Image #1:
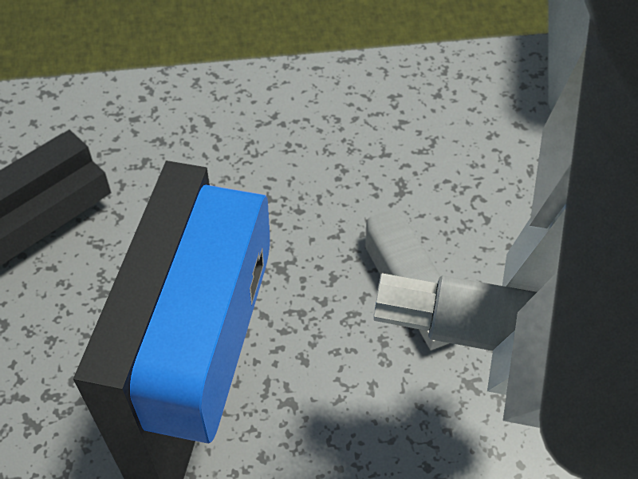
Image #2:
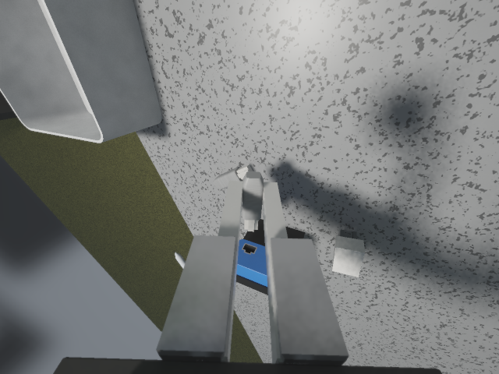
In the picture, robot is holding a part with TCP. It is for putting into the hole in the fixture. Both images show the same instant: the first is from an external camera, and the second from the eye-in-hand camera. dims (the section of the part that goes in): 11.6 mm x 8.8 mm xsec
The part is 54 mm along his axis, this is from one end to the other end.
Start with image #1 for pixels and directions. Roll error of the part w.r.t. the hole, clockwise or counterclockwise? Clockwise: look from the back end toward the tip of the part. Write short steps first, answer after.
Across its tip, its midline runs from (373, 318) to (381, 275)
Matched to the hole, that would run from (373, 315) to (380, 279)
So it's rolled about 21° counterclockwise
Final answer: Counterclockwise

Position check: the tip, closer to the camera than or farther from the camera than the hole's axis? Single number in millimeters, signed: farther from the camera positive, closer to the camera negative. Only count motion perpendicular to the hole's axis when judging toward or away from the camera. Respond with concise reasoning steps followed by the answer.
Image #1: tip at (377, 297), hole at (256, 276)
Image #2: tip at (251, 227), hole at (249, 248)
Let g be the gap along the axis, d the offset away from image #1's camera, and s the offset downward in image #1
s ≈ -0.3 mm
In image #1 it looks 32.1 mm out along the axis: 0.98 g + 0.18 d = 32.1
In image #2 it looks 18.1 mm out along the axis: 0.62 g + 0.77 d + 0.17 s = 18.1
Solving: g = 33.4 mm, d = -3.3 mm
Final answer: -3.3

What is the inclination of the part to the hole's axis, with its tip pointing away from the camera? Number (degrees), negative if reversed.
0
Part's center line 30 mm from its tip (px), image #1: (491, 317)
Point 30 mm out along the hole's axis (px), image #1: (365, 296)
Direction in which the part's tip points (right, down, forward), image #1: [-0.98, -0.17, 0.11]
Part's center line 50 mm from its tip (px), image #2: (253, 179)
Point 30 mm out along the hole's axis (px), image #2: (250, 227)
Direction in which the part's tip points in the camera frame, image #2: [-0.03, 0.83, 0.56]
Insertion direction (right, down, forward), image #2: [-0.03, 0.83, 0.56]
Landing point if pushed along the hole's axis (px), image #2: (249, 250)
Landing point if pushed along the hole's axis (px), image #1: (255, 274)

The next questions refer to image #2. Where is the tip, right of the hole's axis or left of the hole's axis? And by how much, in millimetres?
Right, 0.4 mm
